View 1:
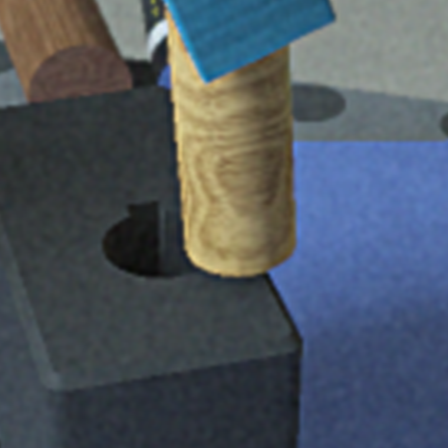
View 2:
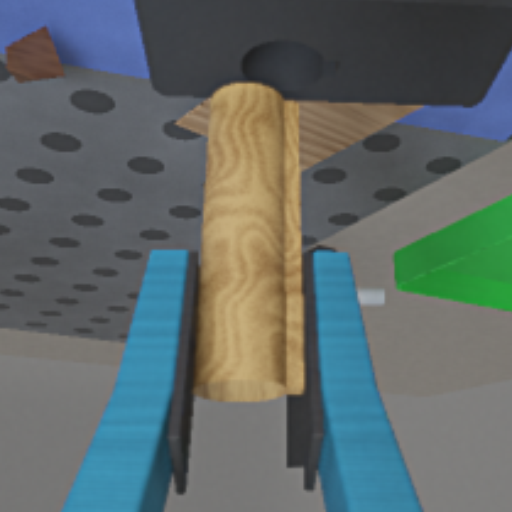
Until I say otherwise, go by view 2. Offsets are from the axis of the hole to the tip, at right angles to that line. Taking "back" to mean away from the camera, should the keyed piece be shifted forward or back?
forward
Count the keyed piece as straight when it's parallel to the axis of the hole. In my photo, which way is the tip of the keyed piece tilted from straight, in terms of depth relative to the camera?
Away from the camera
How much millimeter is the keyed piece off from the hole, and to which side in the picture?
7.0 mm to the left
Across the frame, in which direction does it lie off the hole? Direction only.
left
